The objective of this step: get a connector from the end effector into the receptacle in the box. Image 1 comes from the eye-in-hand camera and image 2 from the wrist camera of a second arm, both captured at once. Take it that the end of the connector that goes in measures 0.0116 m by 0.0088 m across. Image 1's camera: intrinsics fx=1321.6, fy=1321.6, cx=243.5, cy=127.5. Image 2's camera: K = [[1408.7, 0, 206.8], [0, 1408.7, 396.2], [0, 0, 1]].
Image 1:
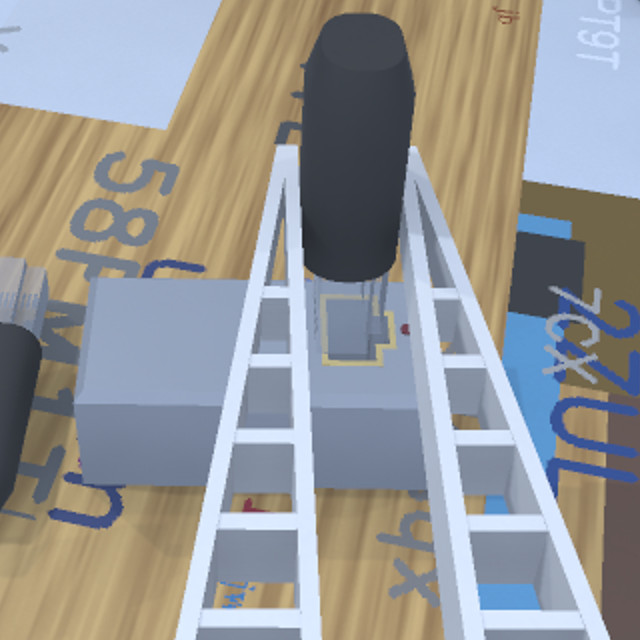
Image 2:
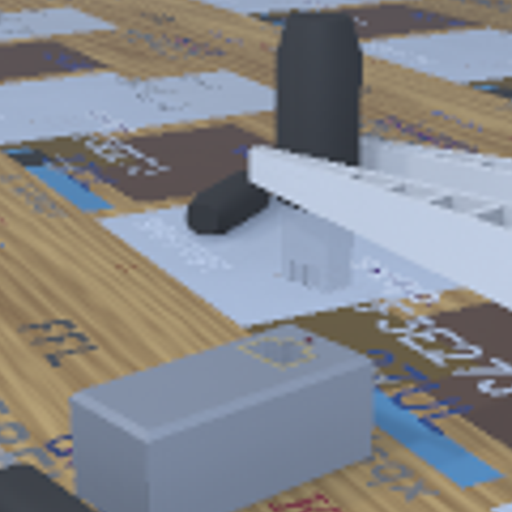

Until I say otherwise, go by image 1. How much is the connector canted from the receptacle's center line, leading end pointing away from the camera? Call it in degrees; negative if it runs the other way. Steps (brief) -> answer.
Leading end at (339, 321)
30 mm back along its center line: (353, 154)
If it were straight, that would be at (352, 155)
The difference has a component of 0.7 px further from the camera
At about 5.6 px/mm, that's 0.7 / 5.6 = 0.1 mm
Its top leans asin(0.1 / 30) = 0° that way
Answer: 0

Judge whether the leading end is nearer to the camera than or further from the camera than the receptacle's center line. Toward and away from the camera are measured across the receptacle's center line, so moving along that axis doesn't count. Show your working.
Image 1: leading end at (339, 321), receptacle at (350, 329)
Image 2: leading end at (316, 281), receptacle at (276, 352)
Let g be the gap along the axis, d the offset away from image 1's camera, and s the offset to the right in image 1
s ≈ -1.7 mm
In image 1 it looks 1.0 mm out along the axis: 0.65 g + 0.76 d = 1.0
In image 2 it looks 12.8 mm out along the axis: 0.92 g + 0.32 d + 0.22 s = 12.8
Solving: g = 19.7 mm, d = -15.6 mm
Answer: nearer
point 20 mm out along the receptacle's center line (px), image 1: (359, 237)
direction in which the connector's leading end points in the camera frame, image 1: [-0.01, 0.76, 0.65]
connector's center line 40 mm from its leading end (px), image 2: (318, 57)
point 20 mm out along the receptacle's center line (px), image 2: (276, 255)
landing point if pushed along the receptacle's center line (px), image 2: (315, 381)
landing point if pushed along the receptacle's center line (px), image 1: (331, 411)

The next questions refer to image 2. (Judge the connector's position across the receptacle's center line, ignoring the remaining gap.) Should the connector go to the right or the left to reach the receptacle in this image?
The left

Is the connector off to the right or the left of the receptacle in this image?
The right
